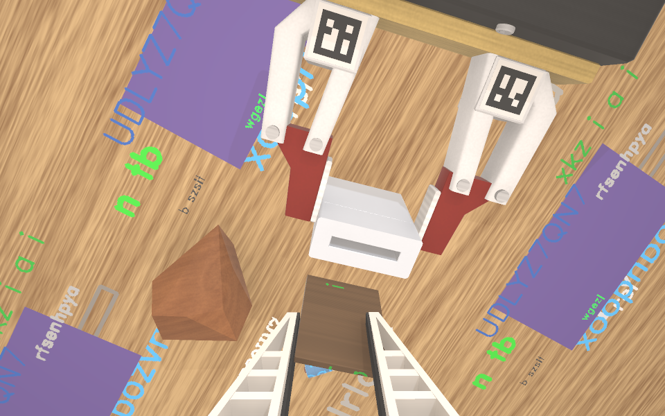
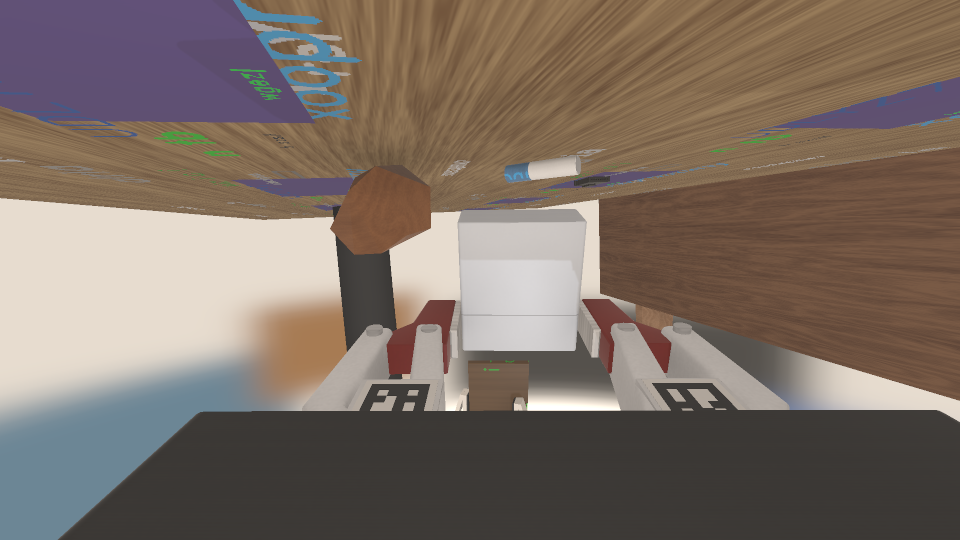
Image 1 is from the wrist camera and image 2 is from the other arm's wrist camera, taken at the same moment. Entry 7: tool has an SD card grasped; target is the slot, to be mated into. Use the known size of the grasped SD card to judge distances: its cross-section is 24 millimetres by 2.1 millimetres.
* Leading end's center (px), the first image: [342, 284]
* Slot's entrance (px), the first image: [364, 249]
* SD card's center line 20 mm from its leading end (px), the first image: [342, 331]
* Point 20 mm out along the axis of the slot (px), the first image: [369, 283]
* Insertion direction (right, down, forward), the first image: [0.02, -0.42, 0.91]
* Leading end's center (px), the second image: [498, 361]
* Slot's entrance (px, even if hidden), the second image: [517, 337]
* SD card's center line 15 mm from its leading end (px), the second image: [498, 392]
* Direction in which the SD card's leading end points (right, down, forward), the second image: [-0.02, -0.93, -0.37]
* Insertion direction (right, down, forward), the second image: [-0.02, -0.93, -0.37]
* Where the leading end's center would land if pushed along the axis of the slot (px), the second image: [498, 328]
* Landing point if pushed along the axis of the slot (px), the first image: [342, 258]
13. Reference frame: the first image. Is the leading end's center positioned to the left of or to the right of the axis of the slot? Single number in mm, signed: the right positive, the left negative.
-8.6
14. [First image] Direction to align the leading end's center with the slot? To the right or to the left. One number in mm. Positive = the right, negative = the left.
8.6
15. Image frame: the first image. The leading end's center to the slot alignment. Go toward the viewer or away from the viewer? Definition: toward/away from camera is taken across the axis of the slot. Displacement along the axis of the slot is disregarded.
Toward
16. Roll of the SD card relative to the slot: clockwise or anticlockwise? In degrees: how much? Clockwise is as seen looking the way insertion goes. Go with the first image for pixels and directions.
0 degrees
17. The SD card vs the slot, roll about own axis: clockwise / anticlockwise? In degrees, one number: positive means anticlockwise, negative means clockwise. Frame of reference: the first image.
0
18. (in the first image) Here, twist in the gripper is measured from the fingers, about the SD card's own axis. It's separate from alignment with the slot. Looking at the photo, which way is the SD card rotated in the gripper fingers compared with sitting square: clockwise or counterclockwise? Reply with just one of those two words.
clockwise
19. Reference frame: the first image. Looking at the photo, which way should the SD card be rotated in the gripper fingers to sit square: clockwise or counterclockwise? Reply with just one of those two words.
counterclockwise
